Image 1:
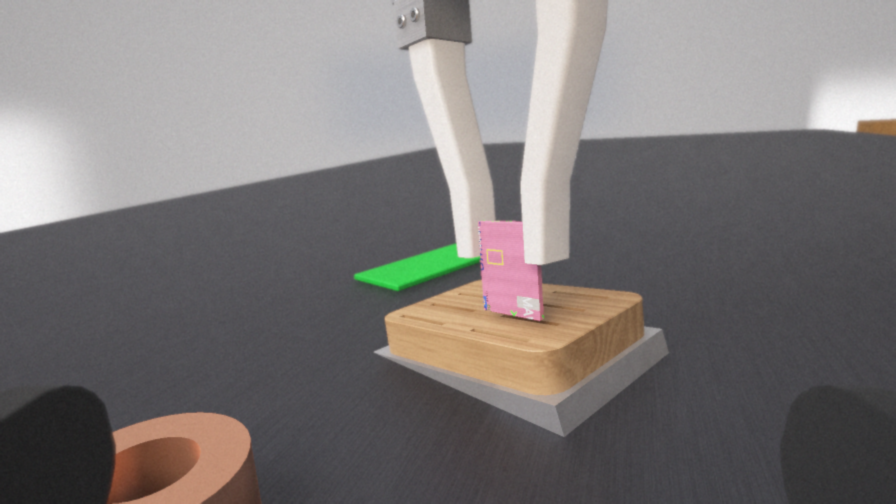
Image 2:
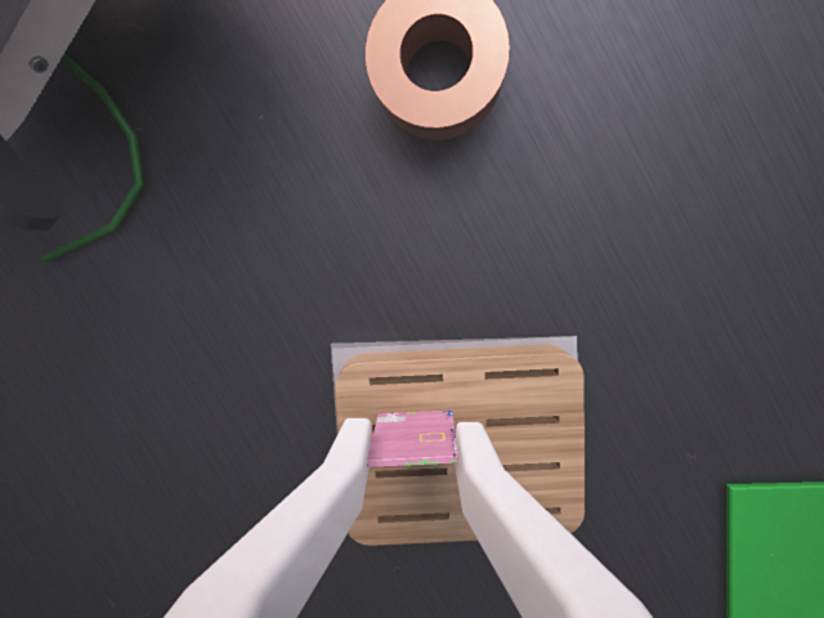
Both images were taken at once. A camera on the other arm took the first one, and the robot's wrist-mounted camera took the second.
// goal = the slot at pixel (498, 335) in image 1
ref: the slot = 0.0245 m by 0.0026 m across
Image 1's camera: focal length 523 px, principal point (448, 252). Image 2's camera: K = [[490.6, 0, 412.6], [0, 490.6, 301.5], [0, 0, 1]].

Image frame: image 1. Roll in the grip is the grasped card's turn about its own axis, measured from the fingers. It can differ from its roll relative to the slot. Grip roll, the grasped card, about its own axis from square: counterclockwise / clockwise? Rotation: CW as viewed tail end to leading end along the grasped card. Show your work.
Across its leading end, its midline runs from (486, 309) to (542, 320)
Square in the fingers, that would run from (488, 308) to (539, 321)
So it's rolled about 6° counterclockwise
So: counterclockwise
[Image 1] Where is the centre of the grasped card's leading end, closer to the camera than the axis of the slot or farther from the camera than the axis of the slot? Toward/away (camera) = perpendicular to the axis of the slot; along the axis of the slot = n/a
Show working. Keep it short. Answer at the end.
Image 1: leading end at (512, 314), slot at (498, 335)
Image 2: leading end at (415, 414), slot at (406, 379)
Let g be the gap along the axis, d the offset away from image 1's camera, and s the offset to the right in image 1
s ≈ 5.4 mm
In image 1 it looks 6.4 mm out along the axis: 0.94 g + 0.34 d - 0.01 s = 6.4
In image 2 it looks 3.5 mm across the axis (right is positive): 0.73 d - 0.69 s = 3.5
Solving: g = 3.3 mm, d = 9.9 mm
So: farther
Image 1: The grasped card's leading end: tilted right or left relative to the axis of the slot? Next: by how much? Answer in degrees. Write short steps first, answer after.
Leading end at (512, 314)
30 mm back along its center line: (507, 227)
If it were straight, that would be at (503, 228)
The difference has a component of 4.2 px right
At about 3.03 px/mm, that's 4.2 / 3.03 = 1.4 mm
Its tail end leans asin(1.4 / 30) = 3° that way, so its leading end points left
So: 3° left
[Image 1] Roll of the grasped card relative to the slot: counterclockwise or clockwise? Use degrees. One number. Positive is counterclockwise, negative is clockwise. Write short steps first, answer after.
Across its leading end, its midline runs from (486, 309) to (542, 320)
Matched to the slot, that would run from (486, 309) to (541, 320)
So it's rolled about 1° counterclockwise
So: +1
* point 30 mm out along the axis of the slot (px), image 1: (488, 244)
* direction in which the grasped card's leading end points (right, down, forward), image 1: [0.08, 0.98, 0.18]
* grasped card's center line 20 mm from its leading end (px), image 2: (413, 441)
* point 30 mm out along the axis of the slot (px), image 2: (404, 411)
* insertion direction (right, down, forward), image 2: [0.00, -0.13, 0.99]
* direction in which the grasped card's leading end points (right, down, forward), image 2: [0.03, -0.16, 0.99]
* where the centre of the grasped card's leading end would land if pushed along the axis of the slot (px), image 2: (415, 411)
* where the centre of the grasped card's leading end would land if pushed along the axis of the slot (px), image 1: (513, 323)
